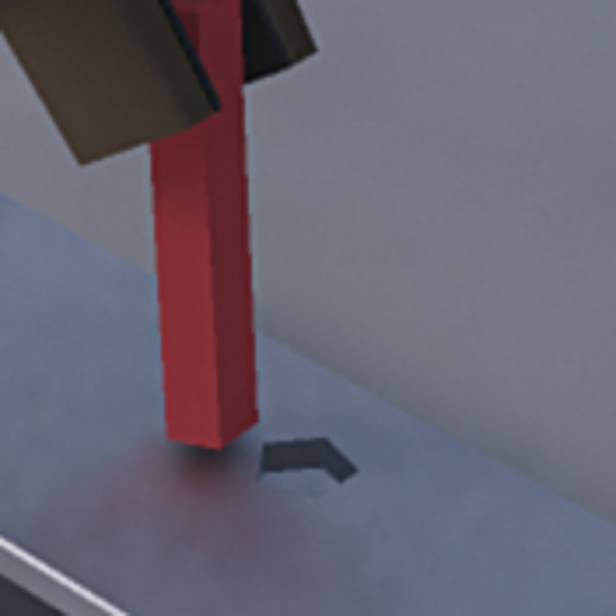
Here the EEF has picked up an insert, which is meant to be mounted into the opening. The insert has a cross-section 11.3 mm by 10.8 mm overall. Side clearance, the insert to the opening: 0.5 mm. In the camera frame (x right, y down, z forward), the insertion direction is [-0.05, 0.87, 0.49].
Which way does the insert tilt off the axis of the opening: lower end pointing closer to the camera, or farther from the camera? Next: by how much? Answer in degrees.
Closer, 1 degree
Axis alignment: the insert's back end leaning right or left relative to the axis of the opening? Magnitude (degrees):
Left, 5 degrees
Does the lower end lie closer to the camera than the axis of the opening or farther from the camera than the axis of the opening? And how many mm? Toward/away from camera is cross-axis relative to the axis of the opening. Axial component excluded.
Farther, 4.9 mm
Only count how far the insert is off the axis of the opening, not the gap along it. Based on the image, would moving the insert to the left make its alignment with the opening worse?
Yes
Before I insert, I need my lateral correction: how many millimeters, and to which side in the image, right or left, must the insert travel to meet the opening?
11.6 mm, right
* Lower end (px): (209, 425)
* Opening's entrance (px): (304, 466)
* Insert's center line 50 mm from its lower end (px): (190, 59)
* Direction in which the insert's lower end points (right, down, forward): [0.03, 0.88, 0.47]
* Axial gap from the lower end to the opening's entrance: 1.7 mm
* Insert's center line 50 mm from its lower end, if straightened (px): (225, 64)
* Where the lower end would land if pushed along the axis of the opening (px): (208, 436)
